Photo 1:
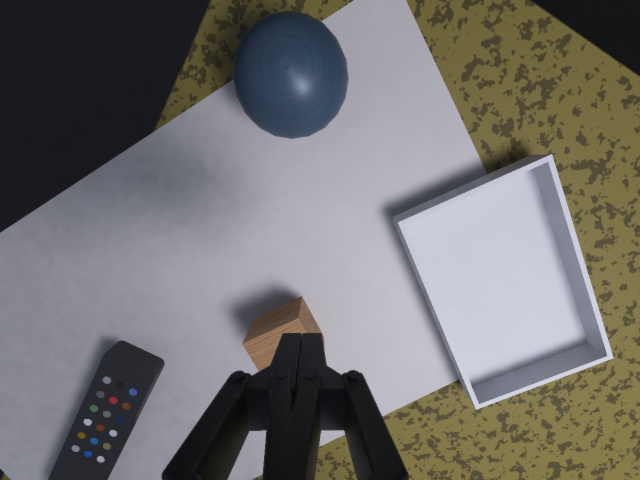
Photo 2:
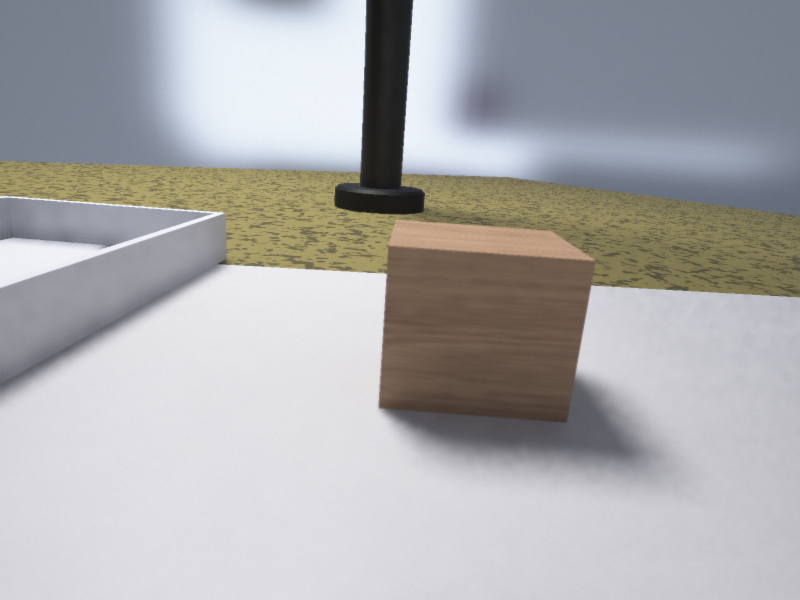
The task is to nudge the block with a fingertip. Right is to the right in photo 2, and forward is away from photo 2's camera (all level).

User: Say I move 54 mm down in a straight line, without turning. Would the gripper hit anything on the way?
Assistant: No
